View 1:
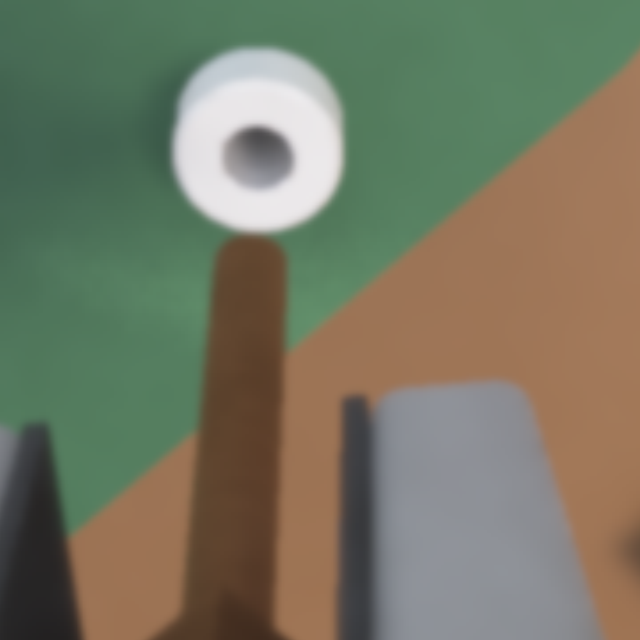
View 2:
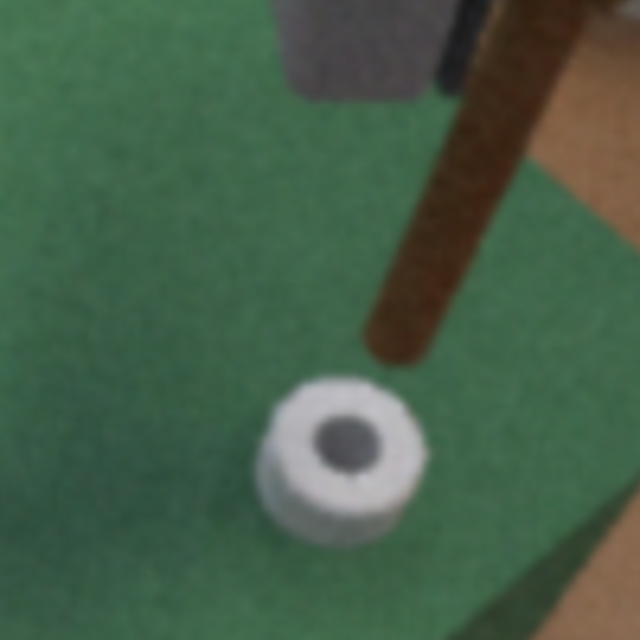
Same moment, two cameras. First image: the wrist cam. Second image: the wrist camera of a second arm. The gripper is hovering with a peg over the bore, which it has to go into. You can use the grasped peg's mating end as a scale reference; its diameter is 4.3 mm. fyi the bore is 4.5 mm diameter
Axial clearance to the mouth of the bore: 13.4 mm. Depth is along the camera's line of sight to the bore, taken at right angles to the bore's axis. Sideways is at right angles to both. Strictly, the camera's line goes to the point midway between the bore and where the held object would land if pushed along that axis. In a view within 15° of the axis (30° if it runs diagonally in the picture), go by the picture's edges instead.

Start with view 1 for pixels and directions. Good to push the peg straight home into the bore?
Yes. It's lined up and straight, so push it straight in.
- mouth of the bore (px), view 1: (257, 159)
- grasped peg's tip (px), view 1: (251, 263)
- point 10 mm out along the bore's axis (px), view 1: (252, 236)
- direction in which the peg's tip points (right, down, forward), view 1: [-0.05, -0.51, 0.86]
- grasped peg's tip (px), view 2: (395, 341)
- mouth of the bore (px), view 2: (347, 444)
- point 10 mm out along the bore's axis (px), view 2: (382, 368)
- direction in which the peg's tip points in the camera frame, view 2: [0.00, 0.45, 0.89]
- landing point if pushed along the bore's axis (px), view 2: (348, 444)
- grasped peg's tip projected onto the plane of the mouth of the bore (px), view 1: (258, 159)
